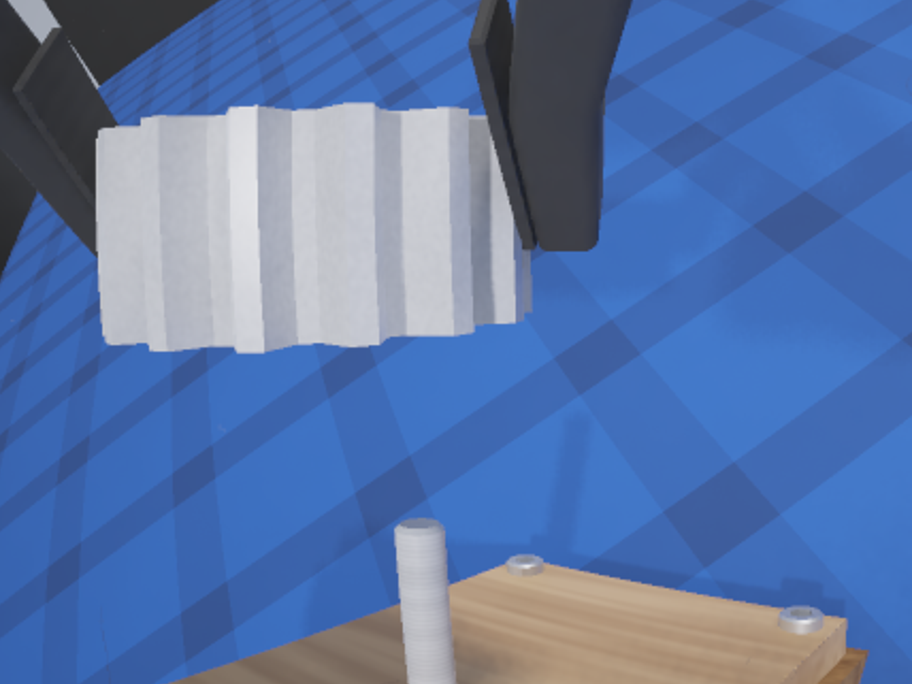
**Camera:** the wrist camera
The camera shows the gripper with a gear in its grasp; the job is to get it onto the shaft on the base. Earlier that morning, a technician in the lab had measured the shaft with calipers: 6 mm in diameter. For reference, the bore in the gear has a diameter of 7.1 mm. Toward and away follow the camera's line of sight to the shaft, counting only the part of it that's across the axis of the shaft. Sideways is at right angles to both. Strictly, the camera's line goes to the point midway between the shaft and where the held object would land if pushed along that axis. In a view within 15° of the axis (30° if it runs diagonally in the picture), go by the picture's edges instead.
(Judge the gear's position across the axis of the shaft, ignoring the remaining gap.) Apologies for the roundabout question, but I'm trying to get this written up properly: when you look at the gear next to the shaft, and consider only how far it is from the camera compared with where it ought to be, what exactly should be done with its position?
Move it farther from the camera
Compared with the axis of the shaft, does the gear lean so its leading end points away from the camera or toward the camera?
Away
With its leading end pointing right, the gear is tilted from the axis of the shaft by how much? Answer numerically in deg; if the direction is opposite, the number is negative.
2
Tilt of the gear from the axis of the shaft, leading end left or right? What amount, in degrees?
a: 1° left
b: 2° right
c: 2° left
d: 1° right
b
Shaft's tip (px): (419, 523)
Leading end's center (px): (316, 320)
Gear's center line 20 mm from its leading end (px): (311, 134)
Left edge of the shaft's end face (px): (399, 524)
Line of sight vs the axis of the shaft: 75°
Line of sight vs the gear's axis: 84°
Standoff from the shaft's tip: 24 mm
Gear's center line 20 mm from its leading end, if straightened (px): (318, 136)
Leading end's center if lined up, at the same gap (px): (411, 317)
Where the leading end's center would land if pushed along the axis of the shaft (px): (327, 535)
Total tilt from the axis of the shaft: 4°
